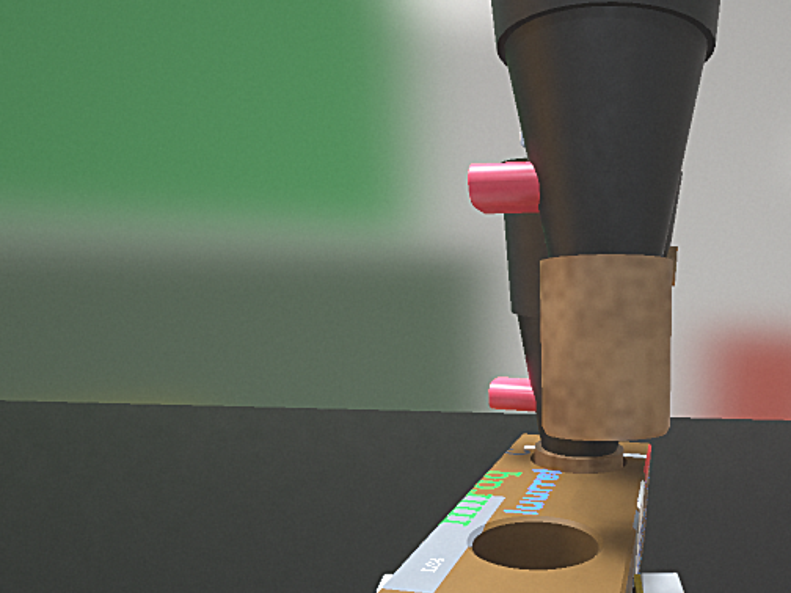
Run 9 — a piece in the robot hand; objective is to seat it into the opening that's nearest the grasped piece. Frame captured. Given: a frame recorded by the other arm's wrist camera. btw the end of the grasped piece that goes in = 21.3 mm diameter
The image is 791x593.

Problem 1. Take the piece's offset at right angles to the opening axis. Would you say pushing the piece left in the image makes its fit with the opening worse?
No
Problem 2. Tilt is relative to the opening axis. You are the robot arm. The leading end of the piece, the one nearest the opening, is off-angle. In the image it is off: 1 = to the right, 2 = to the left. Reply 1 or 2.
1
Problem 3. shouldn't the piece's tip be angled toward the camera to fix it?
no
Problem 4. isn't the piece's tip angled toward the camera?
yes
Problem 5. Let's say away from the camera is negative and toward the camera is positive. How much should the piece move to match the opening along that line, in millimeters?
+3.4 mm
